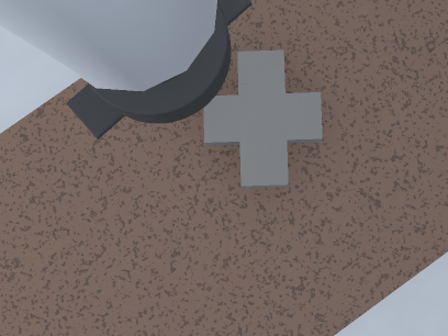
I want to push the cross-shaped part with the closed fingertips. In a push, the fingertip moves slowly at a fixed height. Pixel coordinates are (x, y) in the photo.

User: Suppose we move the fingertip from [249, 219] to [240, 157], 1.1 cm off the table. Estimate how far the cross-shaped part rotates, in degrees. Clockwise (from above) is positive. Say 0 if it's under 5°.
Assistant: 10
